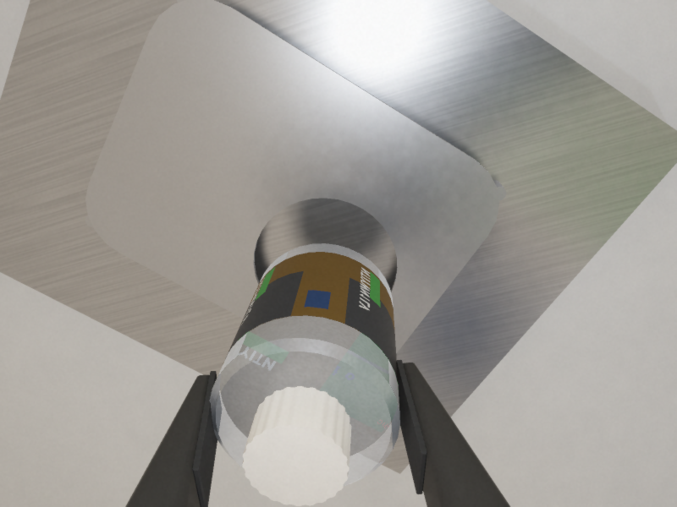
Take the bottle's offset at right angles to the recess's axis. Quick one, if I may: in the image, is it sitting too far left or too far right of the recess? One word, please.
right
